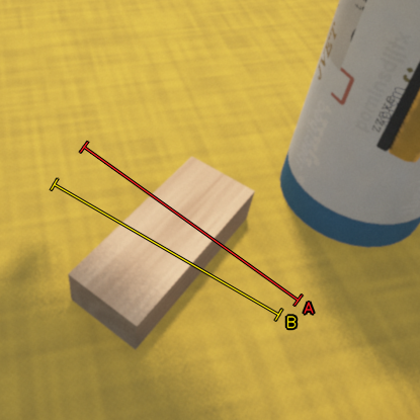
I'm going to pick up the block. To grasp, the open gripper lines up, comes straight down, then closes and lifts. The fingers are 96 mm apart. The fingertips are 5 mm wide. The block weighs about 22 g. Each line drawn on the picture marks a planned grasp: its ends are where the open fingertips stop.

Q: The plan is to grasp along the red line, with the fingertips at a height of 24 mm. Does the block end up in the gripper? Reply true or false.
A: false
